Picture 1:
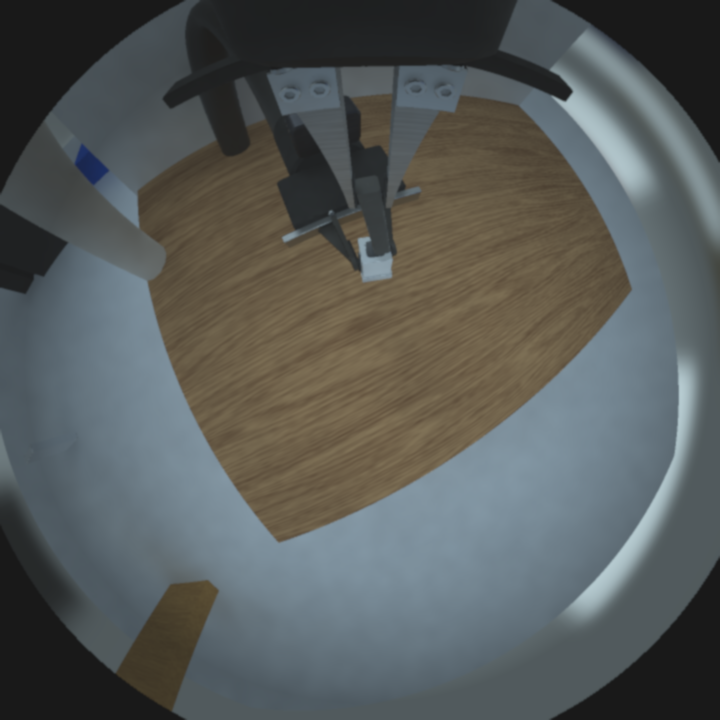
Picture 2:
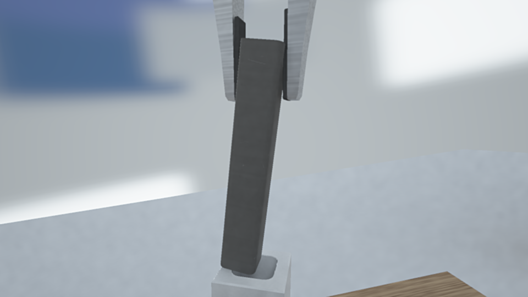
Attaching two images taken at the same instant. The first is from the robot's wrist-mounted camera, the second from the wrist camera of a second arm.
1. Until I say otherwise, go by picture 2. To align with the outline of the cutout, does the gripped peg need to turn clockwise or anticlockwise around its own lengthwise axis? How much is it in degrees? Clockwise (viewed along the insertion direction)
anticlockwise, 2 deg
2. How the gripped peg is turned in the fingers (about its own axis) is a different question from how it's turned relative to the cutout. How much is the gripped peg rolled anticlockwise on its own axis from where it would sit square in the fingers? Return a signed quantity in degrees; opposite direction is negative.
7
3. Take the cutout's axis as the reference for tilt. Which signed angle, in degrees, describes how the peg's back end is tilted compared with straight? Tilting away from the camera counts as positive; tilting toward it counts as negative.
-6°
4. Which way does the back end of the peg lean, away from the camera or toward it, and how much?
Toward the camera, 6 degrees.
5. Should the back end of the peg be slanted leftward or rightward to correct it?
It should be slanted leftward.
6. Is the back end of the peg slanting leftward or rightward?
It slants rightward.
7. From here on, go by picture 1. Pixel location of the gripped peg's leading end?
(381, 247)
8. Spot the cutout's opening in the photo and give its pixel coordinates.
(374, 248)
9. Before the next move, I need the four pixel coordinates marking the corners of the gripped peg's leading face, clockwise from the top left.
(372, 241), (388, 239), (390, 252), (374, 255)
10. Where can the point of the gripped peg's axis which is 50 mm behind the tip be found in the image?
(371, 203)
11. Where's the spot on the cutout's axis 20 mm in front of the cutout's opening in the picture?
(375, 235)
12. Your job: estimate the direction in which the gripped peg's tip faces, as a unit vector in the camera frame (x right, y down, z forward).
[0.15, 0.05, 0.99]
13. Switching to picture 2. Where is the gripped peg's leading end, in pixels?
(241, 259)
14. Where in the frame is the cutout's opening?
(255, 265)
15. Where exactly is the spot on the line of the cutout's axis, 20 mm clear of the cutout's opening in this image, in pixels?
(256, 203)
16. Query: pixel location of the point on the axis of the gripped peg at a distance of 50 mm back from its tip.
(259, 102)
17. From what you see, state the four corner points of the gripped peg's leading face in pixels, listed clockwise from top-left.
(231, 246), (262, 254), (253, 276), (218, 266)
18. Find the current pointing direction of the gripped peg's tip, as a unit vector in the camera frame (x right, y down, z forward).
[-0.11, 0.97, 0.20]
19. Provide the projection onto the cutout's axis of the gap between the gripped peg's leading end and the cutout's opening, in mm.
1.1 mm
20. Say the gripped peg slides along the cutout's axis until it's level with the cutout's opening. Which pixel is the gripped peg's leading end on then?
(241, 263)
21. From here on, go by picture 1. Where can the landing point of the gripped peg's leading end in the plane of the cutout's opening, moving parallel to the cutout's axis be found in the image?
(381, 247)
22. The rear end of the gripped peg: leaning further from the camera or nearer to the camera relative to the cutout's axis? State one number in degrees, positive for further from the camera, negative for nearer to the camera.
2
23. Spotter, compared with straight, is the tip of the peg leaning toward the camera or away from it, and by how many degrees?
Toward the camera, 2°
